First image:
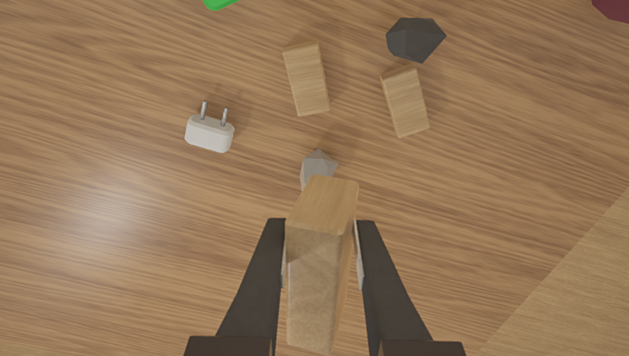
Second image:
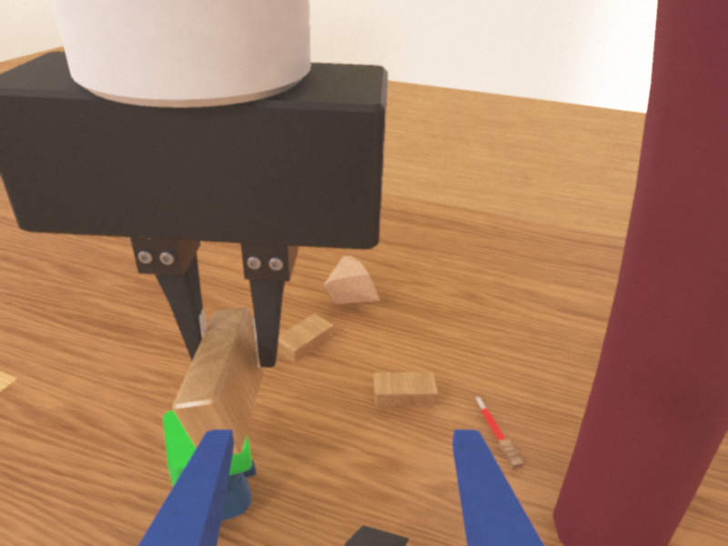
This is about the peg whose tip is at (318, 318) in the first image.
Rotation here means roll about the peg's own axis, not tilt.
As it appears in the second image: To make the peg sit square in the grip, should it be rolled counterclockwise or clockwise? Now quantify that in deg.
15 degrees clockwise
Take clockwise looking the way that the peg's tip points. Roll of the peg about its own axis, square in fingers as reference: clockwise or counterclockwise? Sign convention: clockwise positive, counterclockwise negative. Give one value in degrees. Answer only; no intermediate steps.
15
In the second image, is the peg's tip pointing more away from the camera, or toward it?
Toward
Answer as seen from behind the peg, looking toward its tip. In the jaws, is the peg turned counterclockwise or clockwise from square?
Clockwise
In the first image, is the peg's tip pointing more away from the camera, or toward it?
Away
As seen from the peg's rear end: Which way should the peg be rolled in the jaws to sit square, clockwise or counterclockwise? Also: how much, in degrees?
15 degrees counterclockwise
